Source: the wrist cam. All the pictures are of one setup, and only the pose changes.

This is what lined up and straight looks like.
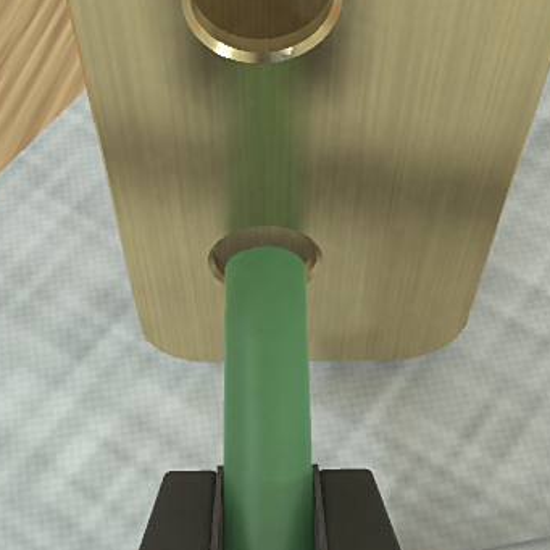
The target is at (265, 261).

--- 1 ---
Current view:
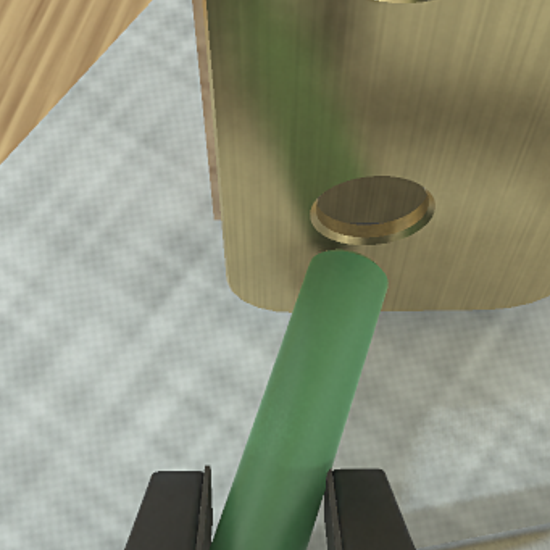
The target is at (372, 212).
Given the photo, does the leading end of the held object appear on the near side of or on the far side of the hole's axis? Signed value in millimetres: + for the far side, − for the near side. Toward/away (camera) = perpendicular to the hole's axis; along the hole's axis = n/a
9.6
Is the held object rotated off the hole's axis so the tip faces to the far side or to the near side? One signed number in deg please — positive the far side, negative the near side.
6.1
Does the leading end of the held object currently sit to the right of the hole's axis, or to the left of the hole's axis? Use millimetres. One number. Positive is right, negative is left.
-3.4
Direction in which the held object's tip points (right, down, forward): [0.31, -0.87, 0.39]

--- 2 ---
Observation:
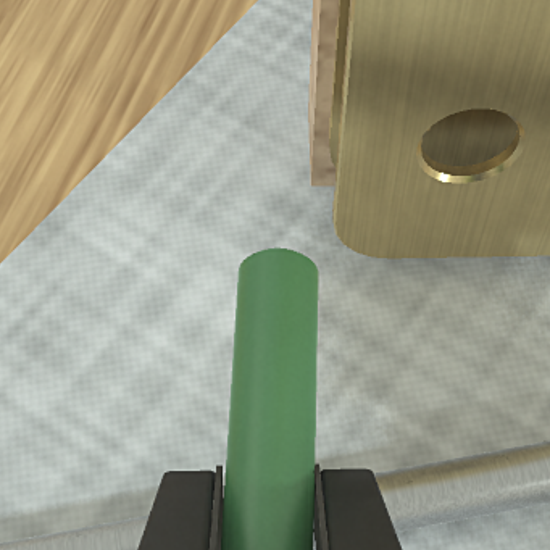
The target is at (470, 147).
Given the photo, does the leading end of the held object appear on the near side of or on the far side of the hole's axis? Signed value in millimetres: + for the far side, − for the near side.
-5.6
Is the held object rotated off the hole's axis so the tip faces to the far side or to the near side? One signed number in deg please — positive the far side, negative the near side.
1.8
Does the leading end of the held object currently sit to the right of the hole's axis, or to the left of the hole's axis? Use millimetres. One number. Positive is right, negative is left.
-29.1
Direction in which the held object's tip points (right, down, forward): [0.05, -0.89, 0.46]

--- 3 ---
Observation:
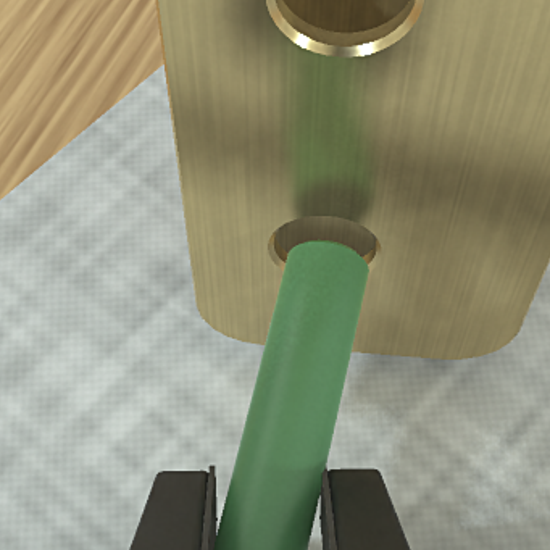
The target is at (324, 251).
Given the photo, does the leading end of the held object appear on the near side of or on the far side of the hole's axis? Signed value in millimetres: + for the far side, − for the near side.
-4.0
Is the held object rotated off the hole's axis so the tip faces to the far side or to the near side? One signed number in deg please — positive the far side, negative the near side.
-4.4
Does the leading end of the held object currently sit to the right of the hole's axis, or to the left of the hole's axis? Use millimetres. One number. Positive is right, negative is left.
0.8
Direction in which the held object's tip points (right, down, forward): [0.23, -0.91, 0.33]
